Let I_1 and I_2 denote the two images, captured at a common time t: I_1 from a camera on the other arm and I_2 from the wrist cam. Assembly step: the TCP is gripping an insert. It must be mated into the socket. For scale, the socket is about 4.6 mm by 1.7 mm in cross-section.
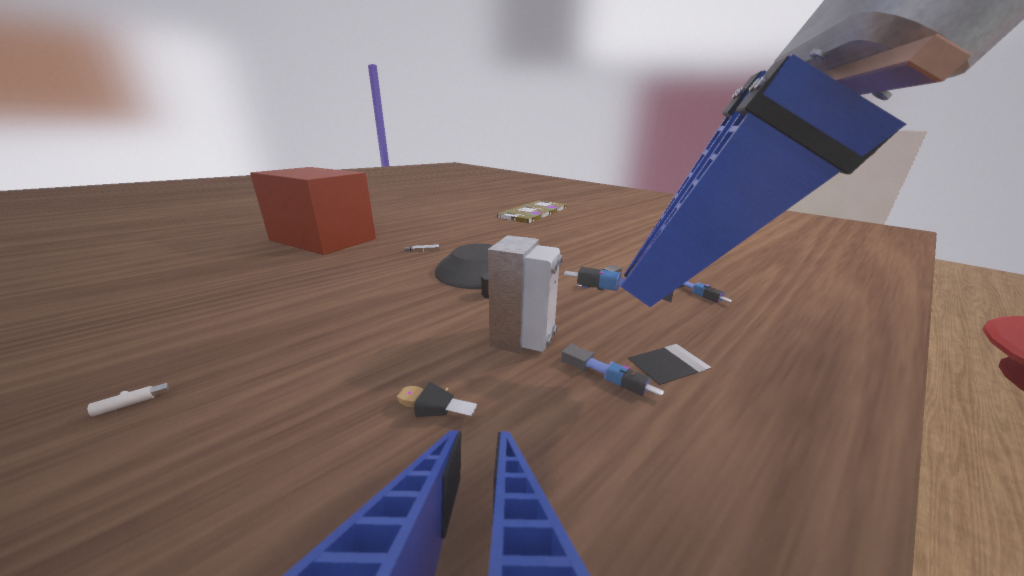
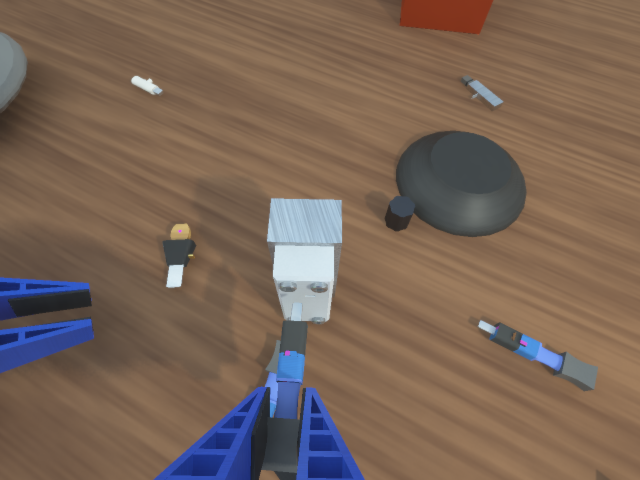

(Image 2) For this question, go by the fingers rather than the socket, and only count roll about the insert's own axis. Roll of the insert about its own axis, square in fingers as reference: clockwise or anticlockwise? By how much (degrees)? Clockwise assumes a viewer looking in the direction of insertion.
Unclear from this view: somewhere between 20° clockwise and 14° anticlockwise. A closer look or another angle would help.
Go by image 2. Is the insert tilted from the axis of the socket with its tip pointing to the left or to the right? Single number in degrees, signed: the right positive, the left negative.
3
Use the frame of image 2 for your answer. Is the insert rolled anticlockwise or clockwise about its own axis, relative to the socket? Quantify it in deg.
Hard to tell from this view: probably between 9° clockwise and 26° anticlockwise. A closer look or another angle would help.
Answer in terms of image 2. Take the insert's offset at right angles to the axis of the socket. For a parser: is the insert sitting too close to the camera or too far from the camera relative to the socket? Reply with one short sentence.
It is too close to the camera.
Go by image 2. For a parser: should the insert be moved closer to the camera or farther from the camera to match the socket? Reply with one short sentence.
It should be moved farther from the camera.
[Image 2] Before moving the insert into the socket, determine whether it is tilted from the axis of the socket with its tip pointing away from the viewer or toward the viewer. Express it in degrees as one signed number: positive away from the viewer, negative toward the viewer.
0
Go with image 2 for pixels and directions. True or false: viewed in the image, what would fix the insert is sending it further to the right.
True
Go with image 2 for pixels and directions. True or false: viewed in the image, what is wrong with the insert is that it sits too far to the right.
False
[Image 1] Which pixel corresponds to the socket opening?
(554, 282)
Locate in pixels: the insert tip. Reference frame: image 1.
(564, 272)
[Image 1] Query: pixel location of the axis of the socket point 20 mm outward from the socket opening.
(589, 288)
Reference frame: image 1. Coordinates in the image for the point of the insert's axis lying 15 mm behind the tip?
(592, 277)
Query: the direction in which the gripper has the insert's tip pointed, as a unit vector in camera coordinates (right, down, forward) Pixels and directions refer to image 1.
[-0.91, -0.17, 0.37]
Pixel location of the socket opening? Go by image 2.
(310, 295)
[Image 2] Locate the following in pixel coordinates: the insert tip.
(297, 303)
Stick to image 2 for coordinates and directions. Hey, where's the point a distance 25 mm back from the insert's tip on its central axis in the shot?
(290, 370)
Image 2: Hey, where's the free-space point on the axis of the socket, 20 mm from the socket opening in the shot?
(308, 344)
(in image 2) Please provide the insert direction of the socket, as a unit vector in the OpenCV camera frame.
[0.02, -0.88, 0.47]
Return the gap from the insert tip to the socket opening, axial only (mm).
6.1
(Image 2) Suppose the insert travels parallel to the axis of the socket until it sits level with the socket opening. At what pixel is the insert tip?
(298, 288)
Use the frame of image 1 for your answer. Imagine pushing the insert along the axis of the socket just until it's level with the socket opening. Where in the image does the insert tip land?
(553, 271)
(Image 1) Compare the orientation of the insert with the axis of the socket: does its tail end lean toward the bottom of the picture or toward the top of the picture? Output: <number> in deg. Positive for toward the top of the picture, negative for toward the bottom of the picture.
-1
